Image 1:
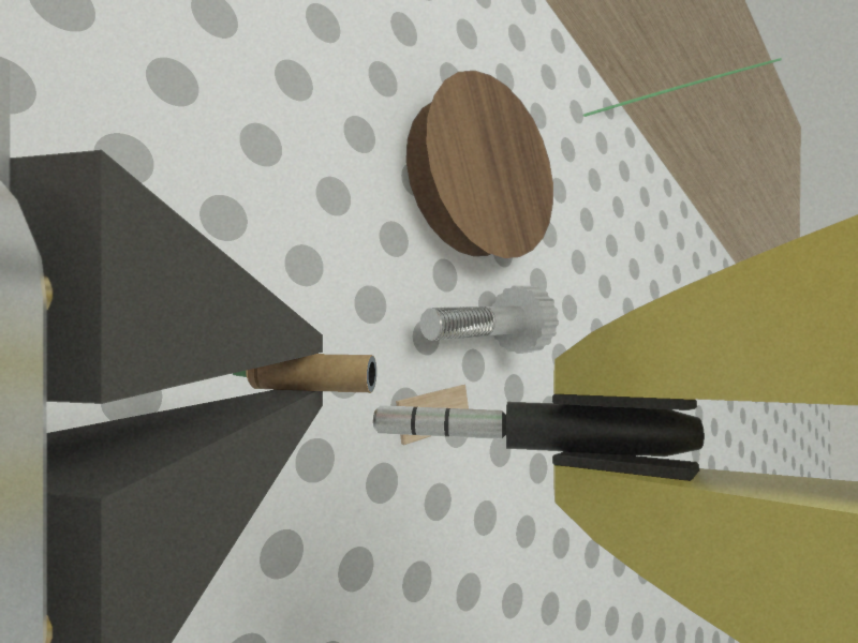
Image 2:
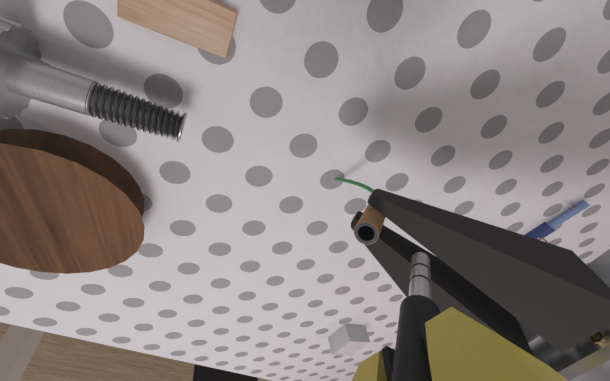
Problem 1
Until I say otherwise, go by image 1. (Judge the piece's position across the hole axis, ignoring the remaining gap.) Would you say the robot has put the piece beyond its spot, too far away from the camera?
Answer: No
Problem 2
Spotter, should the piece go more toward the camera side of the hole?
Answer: No
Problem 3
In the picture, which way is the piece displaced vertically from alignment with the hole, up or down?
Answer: Down
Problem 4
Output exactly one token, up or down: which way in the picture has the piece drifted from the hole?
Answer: down
